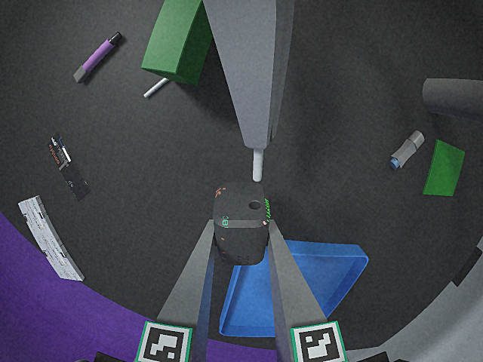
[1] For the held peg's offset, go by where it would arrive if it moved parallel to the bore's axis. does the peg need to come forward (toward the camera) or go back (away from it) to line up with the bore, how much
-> forward, 3 mm

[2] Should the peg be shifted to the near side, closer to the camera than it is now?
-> Yes

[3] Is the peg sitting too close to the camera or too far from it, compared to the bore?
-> Too far
